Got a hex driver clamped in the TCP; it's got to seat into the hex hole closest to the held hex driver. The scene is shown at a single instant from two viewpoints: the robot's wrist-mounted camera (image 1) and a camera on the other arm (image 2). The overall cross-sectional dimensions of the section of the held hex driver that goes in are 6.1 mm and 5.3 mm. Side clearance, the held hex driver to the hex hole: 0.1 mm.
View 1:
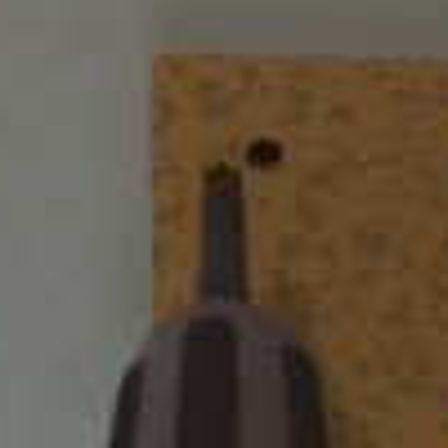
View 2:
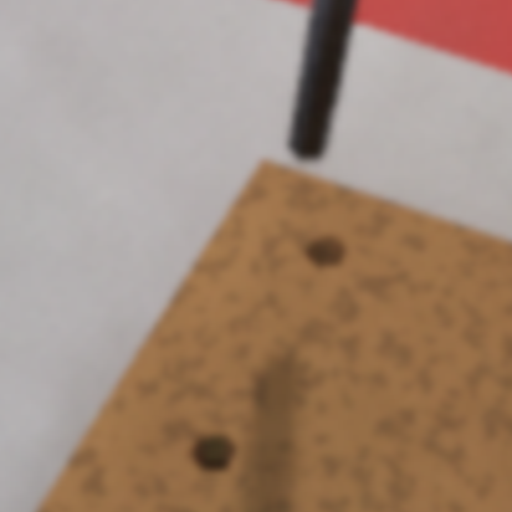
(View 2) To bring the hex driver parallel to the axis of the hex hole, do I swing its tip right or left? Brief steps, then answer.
Tip at (307, 149)
20 mm back along its center line: (326, 46)
If it were straight, that would be at (308, 44)
The difference has a component of 18.6 px right
At about 7.55 px/mm, that's 18.6 / 7.55 = 2.5 mm
Its back end leans asin(2.5 / 20) = 7° that way, so its tip points left
Answer: right
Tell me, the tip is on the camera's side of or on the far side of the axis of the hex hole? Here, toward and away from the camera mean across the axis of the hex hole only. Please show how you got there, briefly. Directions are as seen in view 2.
View 2: tip at (307, 149), hex hole at (326, 251)
View 1: tip at (222, 181), hex hole at (264, 158)
Let g be the gap along the axis, d the offset away from view 2's camera, and s the offset to the right in view 2
s ≈ -3.1 mm
In view 2 it looks 14.7 mm out along the axis: 0.63 g + 0.77 d + 0.01 s = 14.7
In view 1 it looks 4.9 mm out along the axis: 0.3 g - 0.74 d - 0.6 s = 4.9
Solving: g = 19.0 mm, d = 3.6 mm
Answer: far side
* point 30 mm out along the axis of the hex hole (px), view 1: (244, 223)
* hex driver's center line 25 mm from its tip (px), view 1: (222, 234)
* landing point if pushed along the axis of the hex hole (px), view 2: (306, 233)
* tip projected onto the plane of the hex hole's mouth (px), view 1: (236, 143)
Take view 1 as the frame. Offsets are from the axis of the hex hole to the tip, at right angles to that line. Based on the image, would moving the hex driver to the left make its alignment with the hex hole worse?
Yes
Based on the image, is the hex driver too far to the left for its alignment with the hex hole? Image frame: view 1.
Yes
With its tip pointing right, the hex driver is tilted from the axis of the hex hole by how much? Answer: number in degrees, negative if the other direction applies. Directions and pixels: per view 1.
-5
